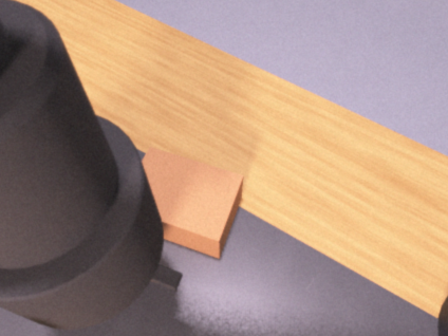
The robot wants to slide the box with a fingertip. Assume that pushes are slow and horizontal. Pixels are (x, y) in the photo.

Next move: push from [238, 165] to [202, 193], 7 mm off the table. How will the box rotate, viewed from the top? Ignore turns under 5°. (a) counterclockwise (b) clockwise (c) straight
c
